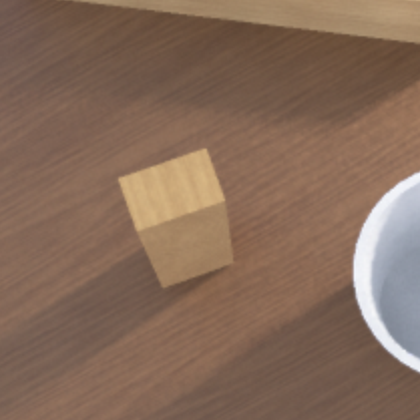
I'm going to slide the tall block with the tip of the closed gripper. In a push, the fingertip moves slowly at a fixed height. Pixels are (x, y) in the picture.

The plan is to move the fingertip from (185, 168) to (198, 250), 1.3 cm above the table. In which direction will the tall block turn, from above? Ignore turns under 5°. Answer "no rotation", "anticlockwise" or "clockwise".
clockwise
